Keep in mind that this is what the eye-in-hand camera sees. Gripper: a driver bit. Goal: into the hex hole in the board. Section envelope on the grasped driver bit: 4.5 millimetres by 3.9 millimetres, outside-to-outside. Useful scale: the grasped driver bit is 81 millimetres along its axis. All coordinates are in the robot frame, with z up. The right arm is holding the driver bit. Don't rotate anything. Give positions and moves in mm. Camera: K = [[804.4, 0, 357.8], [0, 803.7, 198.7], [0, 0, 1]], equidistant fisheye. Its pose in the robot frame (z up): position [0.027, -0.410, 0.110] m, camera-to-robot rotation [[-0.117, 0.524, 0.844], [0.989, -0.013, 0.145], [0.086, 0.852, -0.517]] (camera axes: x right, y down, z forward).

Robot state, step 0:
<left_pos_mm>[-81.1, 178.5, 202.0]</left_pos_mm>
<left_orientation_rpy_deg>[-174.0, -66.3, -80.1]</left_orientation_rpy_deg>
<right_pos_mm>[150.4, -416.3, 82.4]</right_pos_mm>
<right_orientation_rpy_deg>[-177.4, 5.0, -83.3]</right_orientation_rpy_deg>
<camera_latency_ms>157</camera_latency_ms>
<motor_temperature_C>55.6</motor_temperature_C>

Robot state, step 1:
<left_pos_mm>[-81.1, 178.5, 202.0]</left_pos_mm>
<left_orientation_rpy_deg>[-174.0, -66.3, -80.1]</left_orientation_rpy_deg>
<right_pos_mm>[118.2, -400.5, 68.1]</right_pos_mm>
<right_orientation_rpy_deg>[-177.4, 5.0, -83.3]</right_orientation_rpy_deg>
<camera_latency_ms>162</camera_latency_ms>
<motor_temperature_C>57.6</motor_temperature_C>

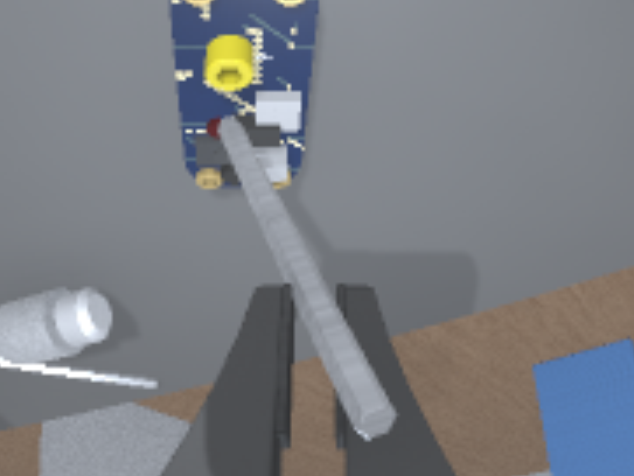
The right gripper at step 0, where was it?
[150.4, -416.3, 82.4]
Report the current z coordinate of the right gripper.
68.1
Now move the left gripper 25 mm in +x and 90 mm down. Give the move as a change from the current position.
[25.0, 0.0, -90.0]
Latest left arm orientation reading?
[-174.0, -66.3, -80.1]
